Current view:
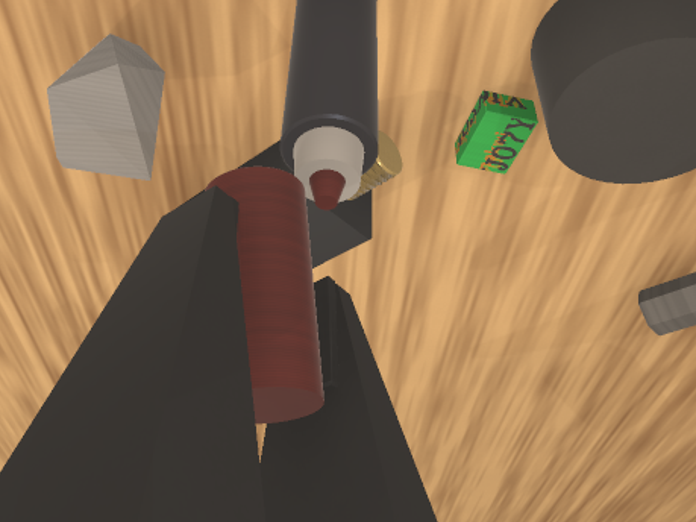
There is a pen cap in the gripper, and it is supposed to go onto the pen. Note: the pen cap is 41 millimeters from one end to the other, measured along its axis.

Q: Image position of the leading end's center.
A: (254, 194)

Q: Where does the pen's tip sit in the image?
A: (326, 202)

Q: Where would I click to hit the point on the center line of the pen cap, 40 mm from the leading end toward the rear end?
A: (263, 402)

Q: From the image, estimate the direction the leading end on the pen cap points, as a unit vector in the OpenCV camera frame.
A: [-0.07, -0.82, 0.56]

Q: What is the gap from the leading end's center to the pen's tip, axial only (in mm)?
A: 2.4 mm

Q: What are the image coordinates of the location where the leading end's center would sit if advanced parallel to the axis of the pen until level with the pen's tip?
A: (256, 184)

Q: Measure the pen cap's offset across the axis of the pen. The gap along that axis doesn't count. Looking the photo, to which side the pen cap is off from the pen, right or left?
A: Left

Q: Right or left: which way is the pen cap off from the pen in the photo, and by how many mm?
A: Left, 14.1 mm

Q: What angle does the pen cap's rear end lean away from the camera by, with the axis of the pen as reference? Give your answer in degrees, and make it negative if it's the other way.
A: 8

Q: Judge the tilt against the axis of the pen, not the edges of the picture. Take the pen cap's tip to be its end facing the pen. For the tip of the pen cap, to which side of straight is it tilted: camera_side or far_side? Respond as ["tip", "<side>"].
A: ["tip", "camera_side"]

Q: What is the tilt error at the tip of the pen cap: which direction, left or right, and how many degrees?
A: Left, 8°

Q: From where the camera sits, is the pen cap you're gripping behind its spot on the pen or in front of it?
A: In front

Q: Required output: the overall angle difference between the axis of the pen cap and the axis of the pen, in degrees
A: 12°
